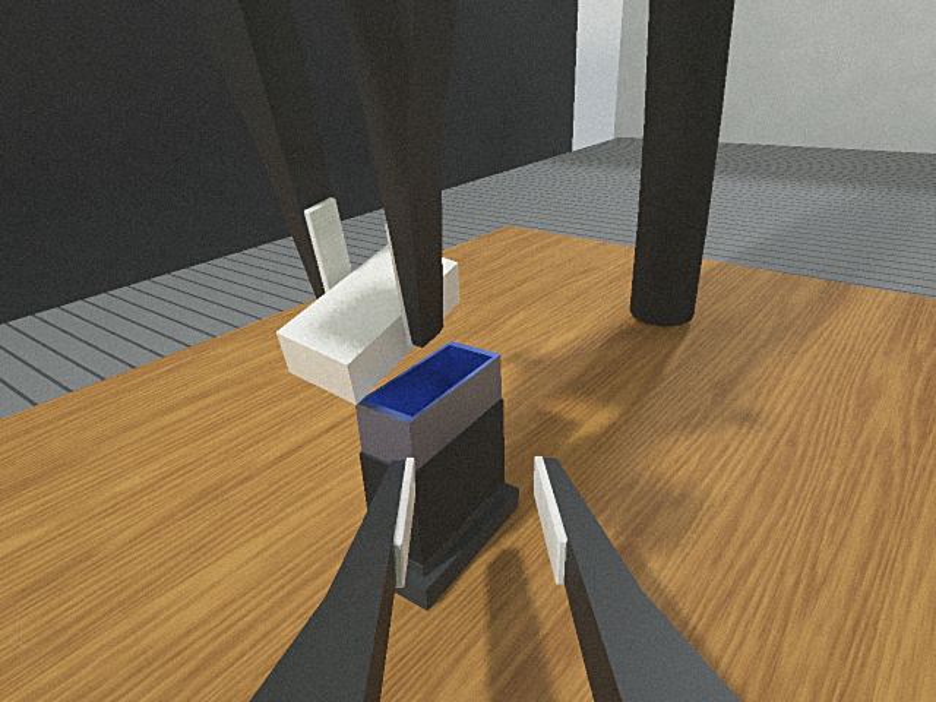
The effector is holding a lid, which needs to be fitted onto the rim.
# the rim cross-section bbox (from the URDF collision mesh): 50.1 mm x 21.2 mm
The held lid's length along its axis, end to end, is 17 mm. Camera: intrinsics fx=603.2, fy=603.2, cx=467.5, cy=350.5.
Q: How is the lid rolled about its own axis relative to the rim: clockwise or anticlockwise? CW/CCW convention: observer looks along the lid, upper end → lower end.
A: Anticlockwise
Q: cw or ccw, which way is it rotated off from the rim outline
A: ccw
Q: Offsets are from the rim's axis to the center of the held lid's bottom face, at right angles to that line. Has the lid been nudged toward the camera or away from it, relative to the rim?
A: Away from it
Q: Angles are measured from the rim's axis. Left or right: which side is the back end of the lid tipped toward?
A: Left
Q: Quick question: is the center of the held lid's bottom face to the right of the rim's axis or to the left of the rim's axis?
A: Left
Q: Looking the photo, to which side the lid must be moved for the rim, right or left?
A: Right
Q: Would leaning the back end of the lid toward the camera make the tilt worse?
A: Yes
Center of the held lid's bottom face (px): (379, 335)
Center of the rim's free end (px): (432, 377)
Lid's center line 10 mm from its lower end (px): (375, 312)
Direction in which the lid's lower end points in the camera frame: [0.03, 0.73, 0.68]
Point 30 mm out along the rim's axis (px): (426, 290)
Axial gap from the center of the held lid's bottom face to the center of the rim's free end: 1.12 cm
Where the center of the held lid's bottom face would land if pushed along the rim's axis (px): (382, 365)
